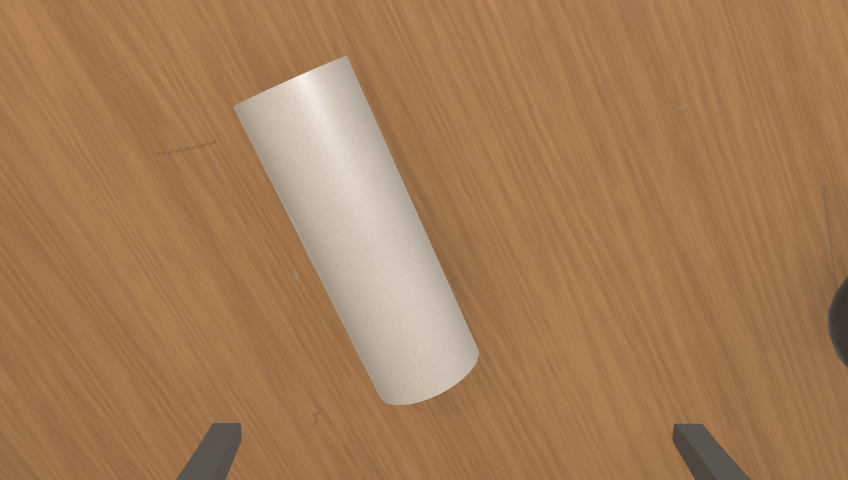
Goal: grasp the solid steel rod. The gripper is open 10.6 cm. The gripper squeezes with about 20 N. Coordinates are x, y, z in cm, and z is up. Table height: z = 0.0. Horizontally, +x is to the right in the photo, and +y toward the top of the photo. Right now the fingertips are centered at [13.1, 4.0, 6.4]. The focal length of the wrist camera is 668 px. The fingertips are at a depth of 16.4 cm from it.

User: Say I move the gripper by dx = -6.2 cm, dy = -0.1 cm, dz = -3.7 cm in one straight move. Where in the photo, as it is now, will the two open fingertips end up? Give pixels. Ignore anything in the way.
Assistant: [63, 365] and [419, 366]

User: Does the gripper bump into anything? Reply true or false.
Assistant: true
